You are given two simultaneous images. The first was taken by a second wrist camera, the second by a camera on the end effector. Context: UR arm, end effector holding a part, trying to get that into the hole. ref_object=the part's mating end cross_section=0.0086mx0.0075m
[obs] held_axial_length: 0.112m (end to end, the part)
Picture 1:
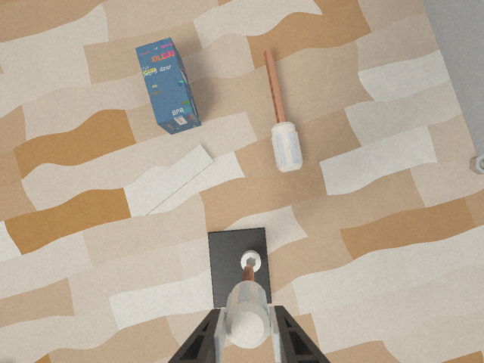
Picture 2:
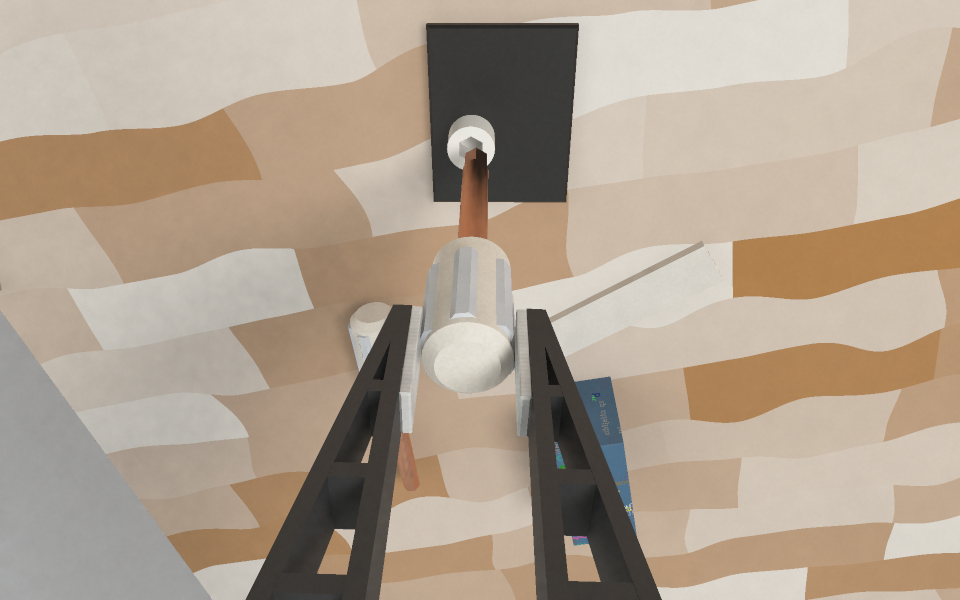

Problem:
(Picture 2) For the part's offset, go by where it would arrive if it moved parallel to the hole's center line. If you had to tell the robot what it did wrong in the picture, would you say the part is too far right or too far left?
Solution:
I'd say it's too far right.
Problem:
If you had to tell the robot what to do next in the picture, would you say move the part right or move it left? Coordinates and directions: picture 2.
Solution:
I'd say move it left.
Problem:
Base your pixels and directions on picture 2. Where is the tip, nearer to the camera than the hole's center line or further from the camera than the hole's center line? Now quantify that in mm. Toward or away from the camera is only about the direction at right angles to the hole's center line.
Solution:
2.4 mm nearer
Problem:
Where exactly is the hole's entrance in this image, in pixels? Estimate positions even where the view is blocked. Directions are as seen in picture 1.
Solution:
(250, 262)
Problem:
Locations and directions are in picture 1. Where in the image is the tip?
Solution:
(248, 269)
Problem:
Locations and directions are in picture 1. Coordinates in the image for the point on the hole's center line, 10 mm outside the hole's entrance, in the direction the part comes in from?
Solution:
(250, 265)
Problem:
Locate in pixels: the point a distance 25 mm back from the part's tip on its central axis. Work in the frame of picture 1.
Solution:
(248, 277)
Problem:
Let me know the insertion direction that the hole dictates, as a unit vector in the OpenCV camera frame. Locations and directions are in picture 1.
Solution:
[0.03, 0.05, 1.00]
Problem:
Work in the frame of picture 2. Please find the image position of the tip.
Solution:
(476, 158)
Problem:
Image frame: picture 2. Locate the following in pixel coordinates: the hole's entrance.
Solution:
(471, 149)
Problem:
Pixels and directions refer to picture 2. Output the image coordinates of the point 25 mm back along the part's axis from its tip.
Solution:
(474, 191)
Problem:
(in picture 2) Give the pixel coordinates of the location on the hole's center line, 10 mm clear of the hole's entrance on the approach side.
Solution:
(470, 160)
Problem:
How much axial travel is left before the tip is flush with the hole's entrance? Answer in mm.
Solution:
13.0 mm
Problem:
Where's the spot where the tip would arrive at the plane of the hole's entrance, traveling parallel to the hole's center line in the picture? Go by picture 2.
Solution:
(476, 143)
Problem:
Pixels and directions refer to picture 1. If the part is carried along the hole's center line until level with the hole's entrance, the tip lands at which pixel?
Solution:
(248, 265)
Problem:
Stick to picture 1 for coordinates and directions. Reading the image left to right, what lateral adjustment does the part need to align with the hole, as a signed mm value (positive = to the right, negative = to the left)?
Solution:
+1.9 mm
